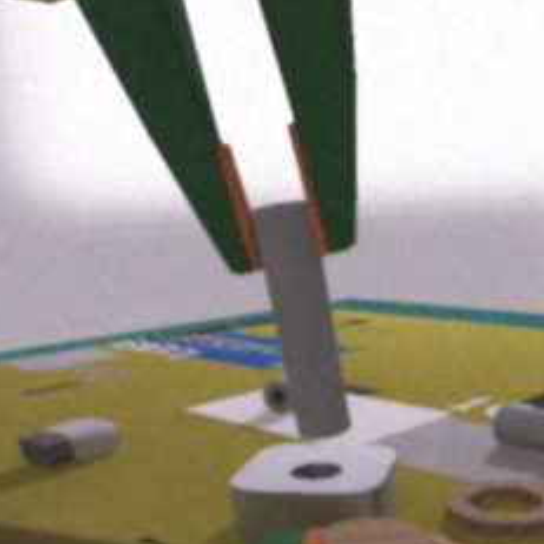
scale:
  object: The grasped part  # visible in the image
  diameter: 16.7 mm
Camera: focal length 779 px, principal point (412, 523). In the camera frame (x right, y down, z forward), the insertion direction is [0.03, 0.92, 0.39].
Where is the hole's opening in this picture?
(316, 470)
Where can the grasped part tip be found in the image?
(324, 428)
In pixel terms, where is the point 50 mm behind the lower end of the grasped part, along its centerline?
(293, 262)
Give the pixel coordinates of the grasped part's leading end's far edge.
(323, 419)
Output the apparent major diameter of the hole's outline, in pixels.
53 px
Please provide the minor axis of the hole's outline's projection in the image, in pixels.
17 px
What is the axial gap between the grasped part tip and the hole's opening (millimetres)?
14 mm
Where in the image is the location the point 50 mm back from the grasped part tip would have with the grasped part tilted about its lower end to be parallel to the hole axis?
(312, 258)
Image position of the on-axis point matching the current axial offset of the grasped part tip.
(313, 427)
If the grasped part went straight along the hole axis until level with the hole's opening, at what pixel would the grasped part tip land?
(328, 473)
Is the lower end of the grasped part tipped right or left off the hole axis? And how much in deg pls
Right, 6°
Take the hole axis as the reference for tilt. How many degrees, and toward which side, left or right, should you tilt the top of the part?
6 degrees, right
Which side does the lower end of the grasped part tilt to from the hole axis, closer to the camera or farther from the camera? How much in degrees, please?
Farther, 5°
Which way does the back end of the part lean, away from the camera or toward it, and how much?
Toward the camera, 5 degrees.
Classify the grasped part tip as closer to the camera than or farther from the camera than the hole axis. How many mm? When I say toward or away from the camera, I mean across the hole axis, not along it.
Hard to tell from this view: somewhere between 9 mm closer and 2 mm farther. I'd look again from closer, or from another side.
